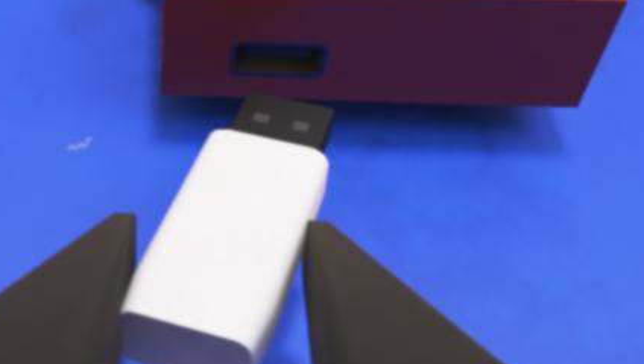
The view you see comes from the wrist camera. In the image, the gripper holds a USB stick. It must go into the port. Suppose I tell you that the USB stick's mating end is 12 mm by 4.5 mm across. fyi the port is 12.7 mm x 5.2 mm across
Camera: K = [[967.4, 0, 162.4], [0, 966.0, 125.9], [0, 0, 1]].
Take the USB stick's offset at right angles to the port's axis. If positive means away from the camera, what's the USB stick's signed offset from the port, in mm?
-1.9 mm

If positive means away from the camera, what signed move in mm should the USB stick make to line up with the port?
+1.9 mm

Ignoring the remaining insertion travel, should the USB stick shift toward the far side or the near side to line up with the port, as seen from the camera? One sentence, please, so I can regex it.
It should shift toward the far side.

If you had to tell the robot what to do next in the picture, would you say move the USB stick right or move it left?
I'd say move it left.

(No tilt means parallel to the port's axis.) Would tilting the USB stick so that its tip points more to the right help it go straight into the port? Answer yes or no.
no

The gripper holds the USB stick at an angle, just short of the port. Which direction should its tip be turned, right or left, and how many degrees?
Left, 17 degrees

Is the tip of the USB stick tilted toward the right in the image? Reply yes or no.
yes

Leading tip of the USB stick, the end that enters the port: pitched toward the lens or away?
Away

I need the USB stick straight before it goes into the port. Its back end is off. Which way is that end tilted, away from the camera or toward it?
Toward the camera.

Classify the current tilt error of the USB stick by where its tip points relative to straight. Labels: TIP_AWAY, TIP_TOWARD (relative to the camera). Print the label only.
TIP_AWAY

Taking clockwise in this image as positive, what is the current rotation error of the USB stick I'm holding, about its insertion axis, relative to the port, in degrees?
-3°

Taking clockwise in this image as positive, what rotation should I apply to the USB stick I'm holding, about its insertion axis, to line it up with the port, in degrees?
+3°
